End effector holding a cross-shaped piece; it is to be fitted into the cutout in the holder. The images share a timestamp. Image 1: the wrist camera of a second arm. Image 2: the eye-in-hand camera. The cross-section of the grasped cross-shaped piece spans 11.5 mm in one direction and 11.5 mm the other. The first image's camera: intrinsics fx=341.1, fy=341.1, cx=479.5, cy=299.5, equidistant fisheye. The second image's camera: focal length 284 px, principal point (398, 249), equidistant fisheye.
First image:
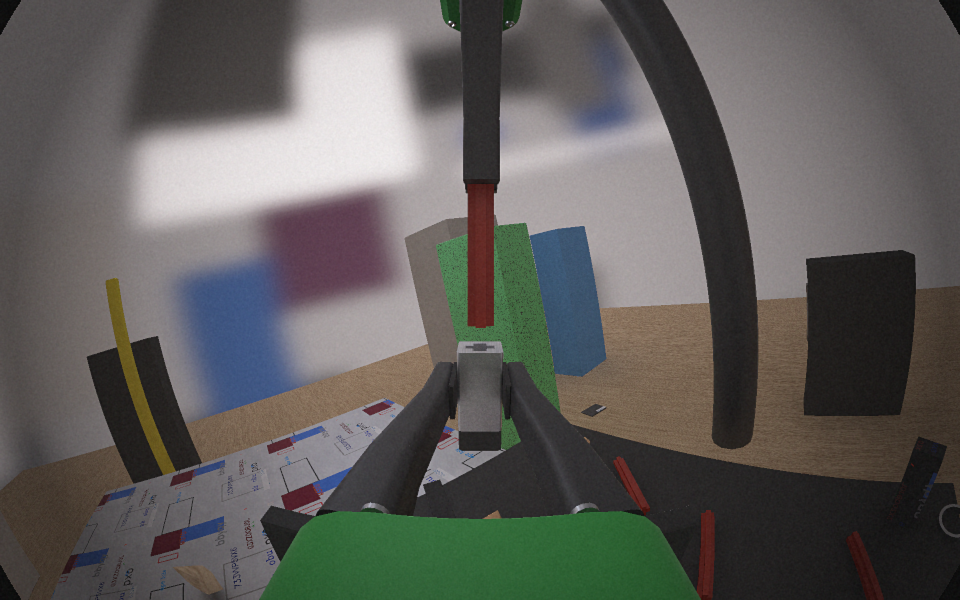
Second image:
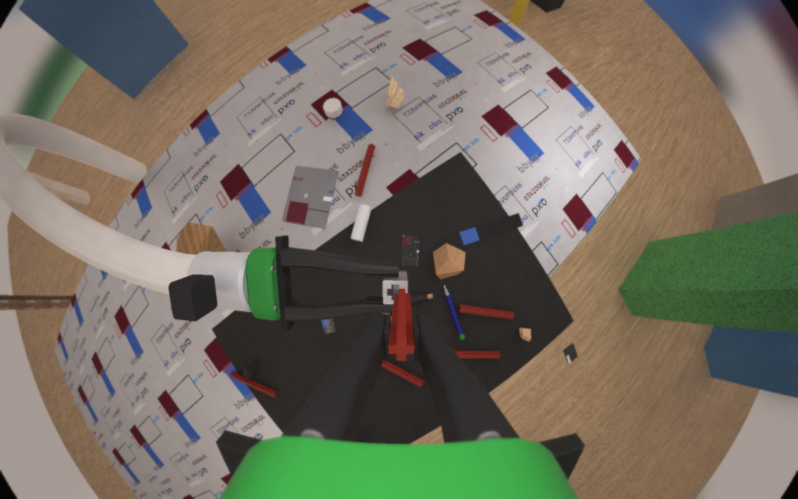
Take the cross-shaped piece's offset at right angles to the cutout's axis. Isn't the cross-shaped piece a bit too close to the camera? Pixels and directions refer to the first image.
No

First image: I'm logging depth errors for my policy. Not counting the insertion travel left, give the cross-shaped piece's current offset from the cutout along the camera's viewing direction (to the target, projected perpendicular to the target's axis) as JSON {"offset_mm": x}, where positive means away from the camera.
{"offset_mm": 5.5}
